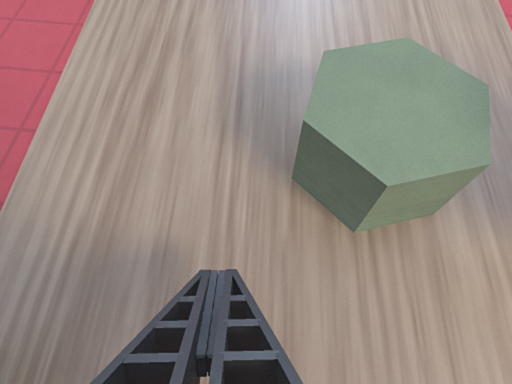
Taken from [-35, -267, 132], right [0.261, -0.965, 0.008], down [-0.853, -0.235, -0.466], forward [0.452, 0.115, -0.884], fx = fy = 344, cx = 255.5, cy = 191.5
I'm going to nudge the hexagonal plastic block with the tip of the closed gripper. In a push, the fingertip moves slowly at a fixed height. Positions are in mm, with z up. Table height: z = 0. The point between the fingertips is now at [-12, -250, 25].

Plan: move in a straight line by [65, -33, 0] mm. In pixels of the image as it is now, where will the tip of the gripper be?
[353, 137]

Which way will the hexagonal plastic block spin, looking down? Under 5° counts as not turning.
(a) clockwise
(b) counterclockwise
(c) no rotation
a

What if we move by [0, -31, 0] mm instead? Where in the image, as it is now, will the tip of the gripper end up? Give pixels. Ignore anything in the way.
[316, 305]

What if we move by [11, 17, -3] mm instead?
[180, 236]
